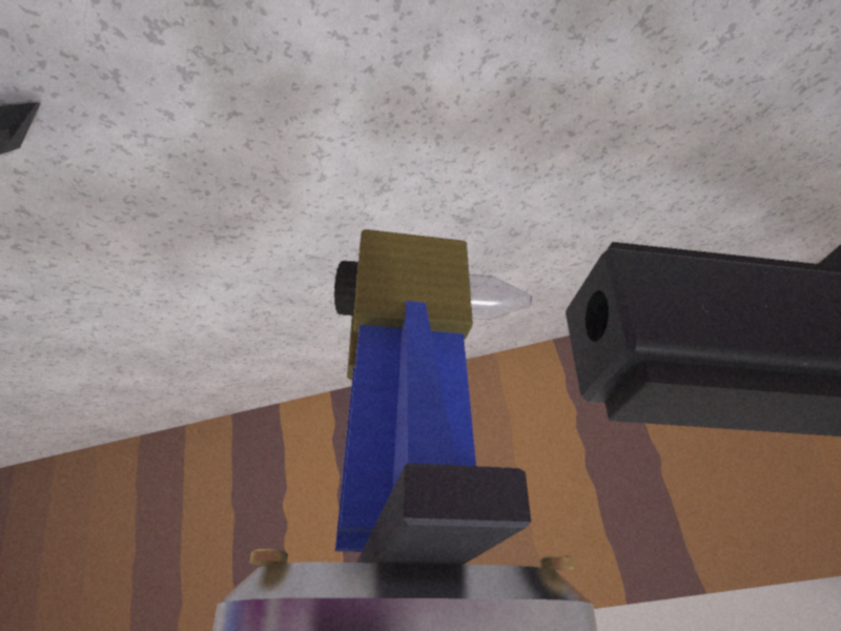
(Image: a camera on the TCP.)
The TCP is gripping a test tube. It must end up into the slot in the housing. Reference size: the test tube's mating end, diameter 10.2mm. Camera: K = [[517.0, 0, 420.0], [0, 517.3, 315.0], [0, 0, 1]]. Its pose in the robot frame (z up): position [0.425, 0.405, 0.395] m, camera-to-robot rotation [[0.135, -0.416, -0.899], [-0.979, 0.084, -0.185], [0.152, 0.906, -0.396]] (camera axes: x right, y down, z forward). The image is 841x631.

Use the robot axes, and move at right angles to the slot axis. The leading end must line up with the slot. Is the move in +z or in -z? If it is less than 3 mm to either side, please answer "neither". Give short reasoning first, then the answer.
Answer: Move down in the image ≈ 2.2 mm, along [-0.46, 0.17, 0.87]
Move away from the camera ≈ 0.1 mm, along [-0.89, -0.09, -0.45]
z: 2.2 × 0.87 + 0.1 × -0.45 = 1.9 mm
Answer: neither
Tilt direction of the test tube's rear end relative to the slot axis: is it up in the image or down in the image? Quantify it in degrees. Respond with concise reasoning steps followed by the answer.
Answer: Leading end at (531, 300)
30 mm back along its center line: (399, 291)
If it were straight, that would be at (399, 288)
The difference has a component of 3.1 px down in the image
At about 4.44 px/mm, that's 3.1 / 4.44 = 0.7 mm
Its rear end leans asin(0.7 / 30) = 1° that way, so its leading end points up in the image
Answer: 1 deg down
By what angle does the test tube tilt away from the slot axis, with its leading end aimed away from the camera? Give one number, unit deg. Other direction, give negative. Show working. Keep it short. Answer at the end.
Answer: If it were straight, the test tube would be seen about 72° from end-on
It's seen about 83° from end-on
Its rear end leans 83 - 72 = 11° away from the camera, so its leading end points towards the camera
Answer: -11
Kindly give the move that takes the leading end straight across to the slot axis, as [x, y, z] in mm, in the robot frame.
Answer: [-1.1, 0.3, 1.8]
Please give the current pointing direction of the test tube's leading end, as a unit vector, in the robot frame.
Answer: [0.18, -0.95, 0.25]
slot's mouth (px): (596, 316)
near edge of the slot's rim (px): (608, 317)
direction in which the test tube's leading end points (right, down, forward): [0.99, 0.07, -0.09]
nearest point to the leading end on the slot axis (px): (529, 310)
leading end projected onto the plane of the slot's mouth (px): (597, 306)
